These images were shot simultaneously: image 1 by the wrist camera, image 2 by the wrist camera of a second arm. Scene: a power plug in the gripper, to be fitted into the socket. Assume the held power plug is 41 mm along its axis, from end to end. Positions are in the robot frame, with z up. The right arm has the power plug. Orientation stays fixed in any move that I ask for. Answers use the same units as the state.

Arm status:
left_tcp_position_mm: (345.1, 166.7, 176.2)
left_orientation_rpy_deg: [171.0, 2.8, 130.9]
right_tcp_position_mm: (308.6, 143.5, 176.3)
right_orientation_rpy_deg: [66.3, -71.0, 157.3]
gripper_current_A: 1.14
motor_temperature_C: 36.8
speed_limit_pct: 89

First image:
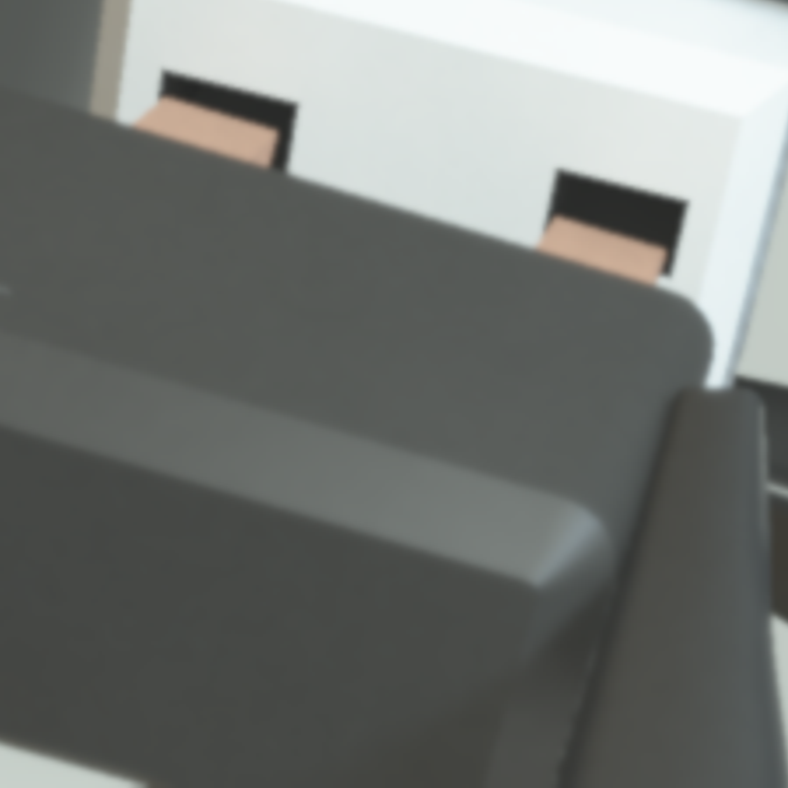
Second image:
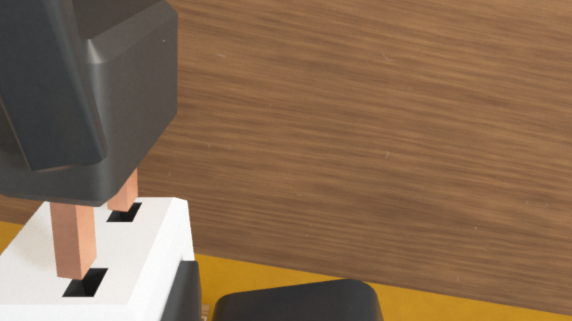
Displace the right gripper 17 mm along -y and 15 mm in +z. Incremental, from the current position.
(0.0, -17.0, 15.0)
